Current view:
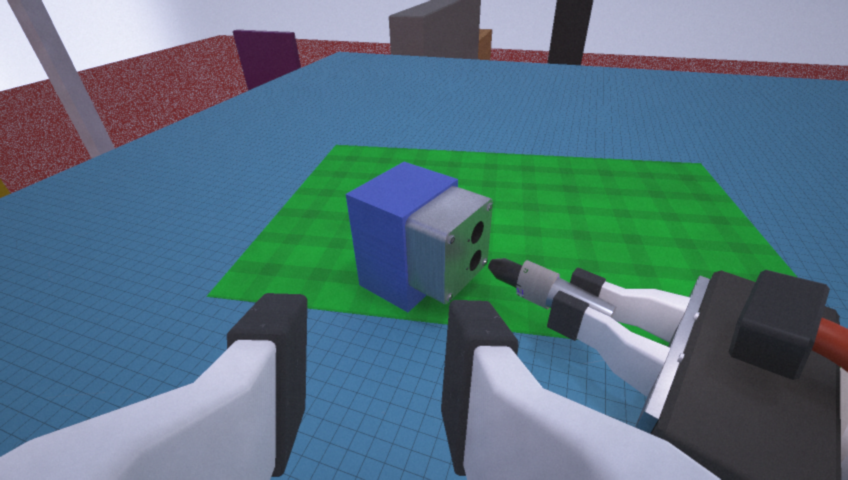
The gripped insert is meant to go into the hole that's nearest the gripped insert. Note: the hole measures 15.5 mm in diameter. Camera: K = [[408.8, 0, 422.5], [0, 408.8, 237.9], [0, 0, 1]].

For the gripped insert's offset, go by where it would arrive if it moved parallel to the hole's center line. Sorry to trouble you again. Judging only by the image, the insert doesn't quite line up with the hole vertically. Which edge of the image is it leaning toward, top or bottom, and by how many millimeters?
Top, 1.9 mm
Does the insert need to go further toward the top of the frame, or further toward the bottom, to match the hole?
Further toward the bottom
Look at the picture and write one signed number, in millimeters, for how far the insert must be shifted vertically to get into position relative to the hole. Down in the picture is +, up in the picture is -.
+1.9 mm
